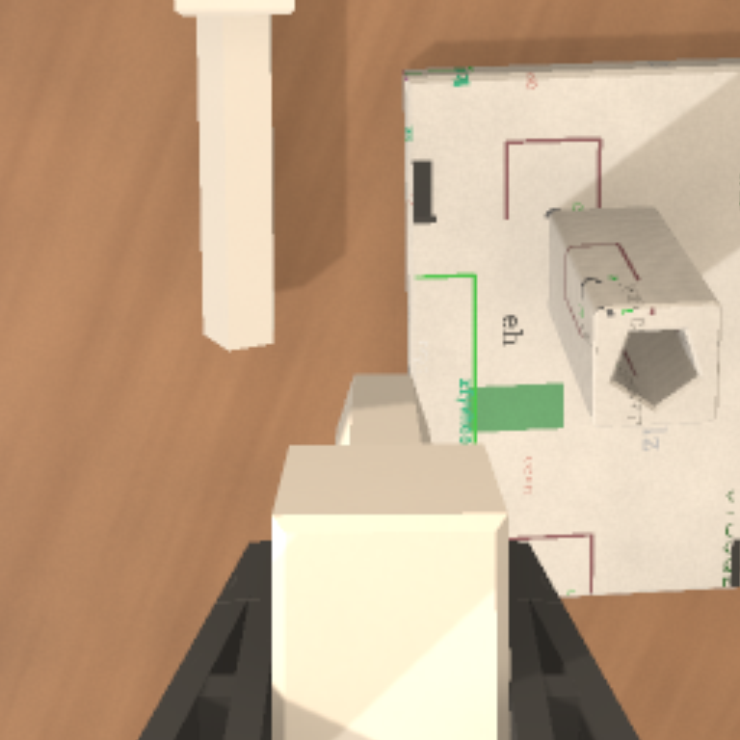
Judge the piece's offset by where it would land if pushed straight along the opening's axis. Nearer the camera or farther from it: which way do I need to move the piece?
Farther from it.
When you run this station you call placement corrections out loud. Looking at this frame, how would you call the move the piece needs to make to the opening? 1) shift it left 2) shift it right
2
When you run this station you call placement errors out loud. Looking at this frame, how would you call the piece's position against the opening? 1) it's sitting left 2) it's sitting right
1
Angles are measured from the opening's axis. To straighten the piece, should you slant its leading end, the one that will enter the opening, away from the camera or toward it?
toward
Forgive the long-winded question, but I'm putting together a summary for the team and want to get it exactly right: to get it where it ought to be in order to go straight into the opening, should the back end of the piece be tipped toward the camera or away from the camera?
Away
